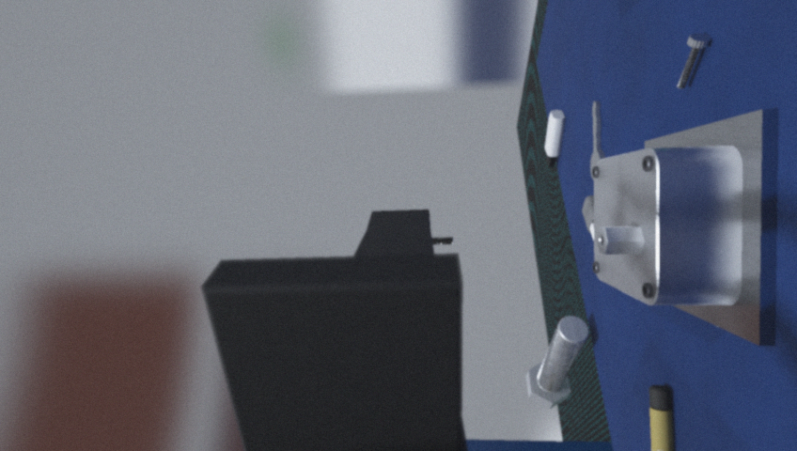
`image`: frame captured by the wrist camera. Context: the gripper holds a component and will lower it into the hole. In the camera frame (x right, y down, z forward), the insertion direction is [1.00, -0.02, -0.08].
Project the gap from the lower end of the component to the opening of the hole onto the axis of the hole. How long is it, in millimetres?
54 mm
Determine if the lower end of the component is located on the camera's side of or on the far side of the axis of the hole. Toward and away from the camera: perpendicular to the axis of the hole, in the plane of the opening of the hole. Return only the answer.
Camera's side
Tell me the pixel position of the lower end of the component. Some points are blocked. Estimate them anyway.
(453, 240)
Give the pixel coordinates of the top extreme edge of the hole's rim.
(601, 235)
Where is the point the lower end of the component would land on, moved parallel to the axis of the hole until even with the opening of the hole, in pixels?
(608, 238)
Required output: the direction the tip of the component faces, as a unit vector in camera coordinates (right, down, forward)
[1.00, -0.02, 0.07]
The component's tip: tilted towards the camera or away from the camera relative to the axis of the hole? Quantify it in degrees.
Can't tell exactly from this view: probably between 11.0° towards and 17.0° away. I'd look again from closer, or from another side.
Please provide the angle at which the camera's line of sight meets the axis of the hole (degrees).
72.1
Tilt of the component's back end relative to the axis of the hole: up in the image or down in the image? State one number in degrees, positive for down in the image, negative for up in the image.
0.4
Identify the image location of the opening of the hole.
(601, 240)
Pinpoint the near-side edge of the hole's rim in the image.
(603, 240)
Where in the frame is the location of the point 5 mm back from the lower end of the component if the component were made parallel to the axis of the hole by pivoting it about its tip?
(439, 241)
